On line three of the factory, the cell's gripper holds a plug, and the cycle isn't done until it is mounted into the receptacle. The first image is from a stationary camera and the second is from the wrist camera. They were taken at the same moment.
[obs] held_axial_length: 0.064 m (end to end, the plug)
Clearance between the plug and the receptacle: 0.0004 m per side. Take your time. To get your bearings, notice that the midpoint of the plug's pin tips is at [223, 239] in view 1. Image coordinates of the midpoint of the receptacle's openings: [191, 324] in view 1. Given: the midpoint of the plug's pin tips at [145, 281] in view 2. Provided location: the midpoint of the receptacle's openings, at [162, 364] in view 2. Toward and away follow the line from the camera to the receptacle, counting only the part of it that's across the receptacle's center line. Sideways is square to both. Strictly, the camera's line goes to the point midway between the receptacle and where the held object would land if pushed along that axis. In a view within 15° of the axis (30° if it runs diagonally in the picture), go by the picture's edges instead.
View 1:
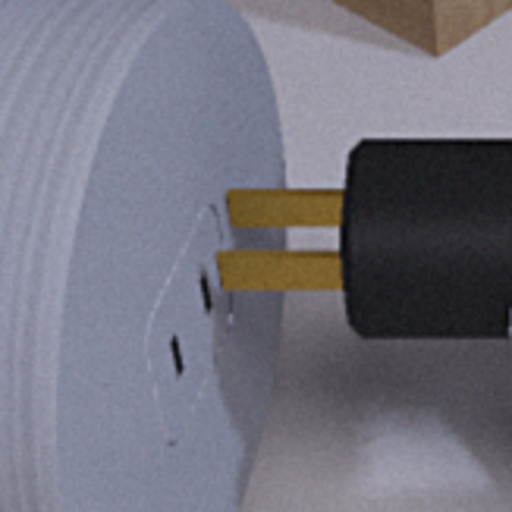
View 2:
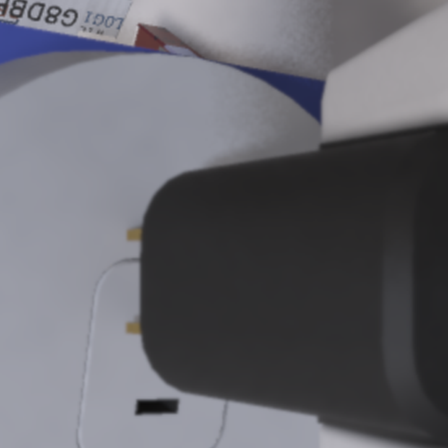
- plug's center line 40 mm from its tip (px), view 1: [505, 238]
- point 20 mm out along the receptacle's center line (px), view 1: [330, 342]
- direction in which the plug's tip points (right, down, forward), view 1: [-1.00, 0.01, -0.03]
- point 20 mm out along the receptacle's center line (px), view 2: [236, 404]
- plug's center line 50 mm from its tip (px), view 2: [385, 283]
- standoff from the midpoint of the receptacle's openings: 1.5 mm
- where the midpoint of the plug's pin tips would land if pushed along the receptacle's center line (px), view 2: [140, 279]
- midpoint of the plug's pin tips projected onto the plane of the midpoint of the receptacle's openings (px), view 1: [213, 237]
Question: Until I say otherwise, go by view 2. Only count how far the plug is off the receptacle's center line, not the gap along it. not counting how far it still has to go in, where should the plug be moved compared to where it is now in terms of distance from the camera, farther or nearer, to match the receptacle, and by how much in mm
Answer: farther, 9.5 mm
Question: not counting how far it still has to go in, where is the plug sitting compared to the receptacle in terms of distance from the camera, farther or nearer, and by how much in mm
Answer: nearer, 9.5 mm
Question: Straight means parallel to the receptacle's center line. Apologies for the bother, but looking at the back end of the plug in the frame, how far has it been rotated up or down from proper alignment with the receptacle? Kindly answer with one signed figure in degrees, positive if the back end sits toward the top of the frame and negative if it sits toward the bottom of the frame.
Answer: +10°
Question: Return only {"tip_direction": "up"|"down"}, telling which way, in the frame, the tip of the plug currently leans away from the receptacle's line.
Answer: {"tip_direction": "down"}
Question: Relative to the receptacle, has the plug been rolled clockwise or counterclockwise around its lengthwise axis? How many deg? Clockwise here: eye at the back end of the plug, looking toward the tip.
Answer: counterclockwise, 2°
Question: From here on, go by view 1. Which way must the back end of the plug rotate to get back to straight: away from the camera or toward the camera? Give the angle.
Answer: Toward the camera, 8°
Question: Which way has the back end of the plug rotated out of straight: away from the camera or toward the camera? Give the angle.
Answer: Away from the camera, 8°
